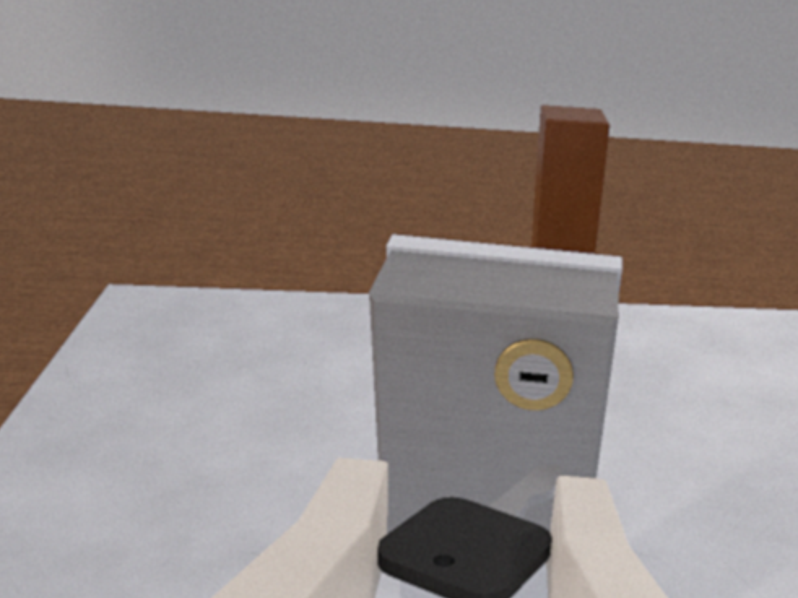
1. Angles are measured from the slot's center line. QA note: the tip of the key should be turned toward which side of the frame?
Left

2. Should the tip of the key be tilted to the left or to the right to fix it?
The tip should be tilted to the left.

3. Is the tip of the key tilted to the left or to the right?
The tip is tilted to the right.

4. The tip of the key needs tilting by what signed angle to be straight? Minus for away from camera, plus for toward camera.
+8°

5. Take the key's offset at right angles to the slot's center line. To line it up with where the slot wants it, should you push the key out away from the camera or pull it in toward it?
Pull in

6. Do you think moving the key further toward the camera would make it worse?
No

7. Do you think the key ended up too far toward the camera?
No

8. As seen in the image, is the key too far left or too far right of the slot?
Too far right

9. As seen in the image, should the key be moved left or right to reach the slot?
Left
